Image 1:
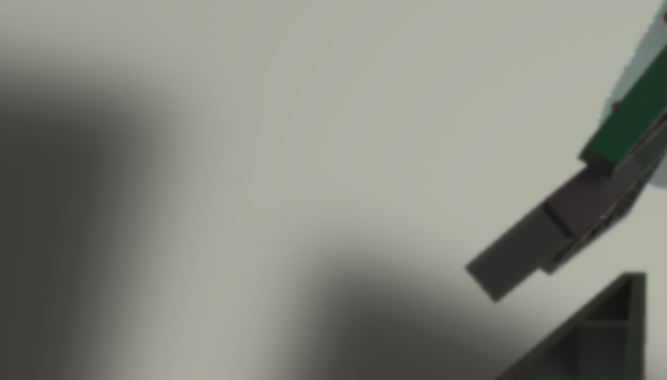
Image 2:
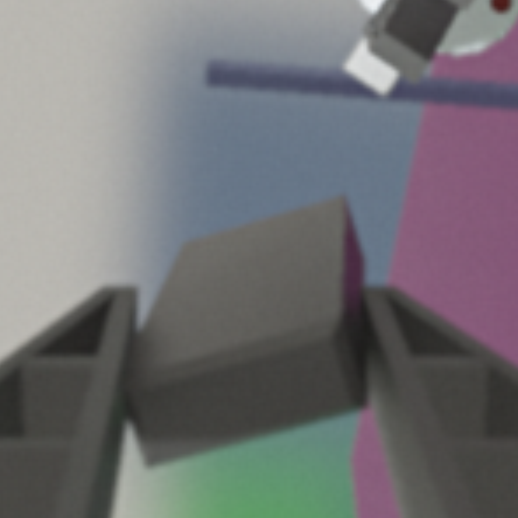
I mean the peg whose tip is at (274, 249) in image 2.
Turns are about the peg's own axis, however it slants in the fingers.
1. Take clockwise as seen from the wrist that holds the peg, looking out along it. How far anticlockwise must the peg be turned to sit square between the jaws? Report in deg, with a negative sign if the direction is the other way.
-18
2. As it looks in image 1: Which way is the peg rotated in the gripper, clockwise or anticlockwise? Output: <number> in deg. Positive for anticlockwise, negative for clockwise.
-18
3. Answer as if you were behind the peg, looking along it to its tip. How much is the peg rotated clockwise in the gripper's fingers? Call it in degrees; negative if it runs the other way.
-18
